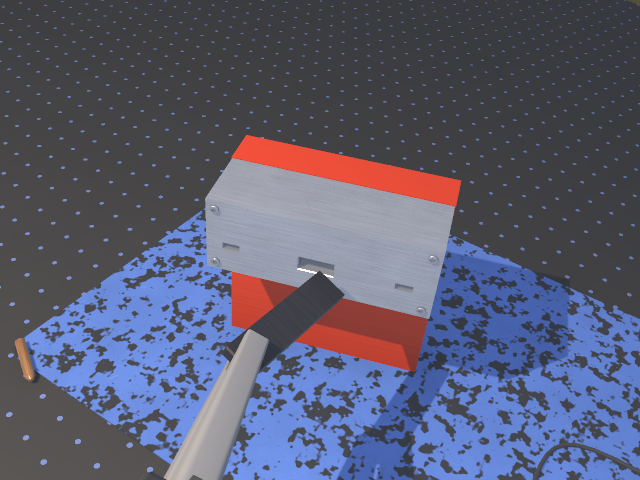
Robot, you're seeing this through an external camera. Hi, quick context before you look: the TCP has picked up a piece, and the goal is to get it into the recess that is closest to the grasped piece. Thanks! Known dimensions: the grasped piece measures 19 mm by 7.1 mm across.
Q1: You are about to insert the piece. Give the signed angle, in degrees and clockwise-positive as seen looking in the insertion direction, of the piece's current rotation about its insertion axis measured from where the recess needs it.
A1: +23°
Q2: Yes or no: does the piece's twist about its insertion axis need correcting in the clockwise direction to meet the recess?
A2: No
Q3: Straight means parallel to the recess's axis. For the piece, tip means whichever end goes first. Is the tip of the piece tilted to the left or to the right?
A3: The tip is tilted to the right.
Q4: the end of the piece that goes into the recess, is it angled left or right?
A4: right
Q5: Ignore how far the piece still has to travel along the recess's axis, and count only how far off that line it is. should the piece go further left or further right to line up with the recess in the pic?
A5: further left
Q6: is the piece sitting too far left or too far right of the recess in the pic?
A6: too far right
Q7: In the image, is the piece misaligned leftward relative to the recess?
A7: No
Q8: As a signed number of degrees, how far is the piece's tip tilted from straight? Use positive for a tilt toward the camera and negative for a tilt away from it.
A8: -3°
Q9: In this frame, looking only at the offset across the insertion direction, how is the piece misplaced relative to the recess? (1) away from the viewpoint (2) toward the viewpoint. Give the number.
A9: 2
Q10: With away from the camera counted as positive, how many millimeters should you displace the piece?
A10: 4 mm
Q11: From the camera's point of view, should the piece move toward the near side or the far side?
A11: Toward the far side.
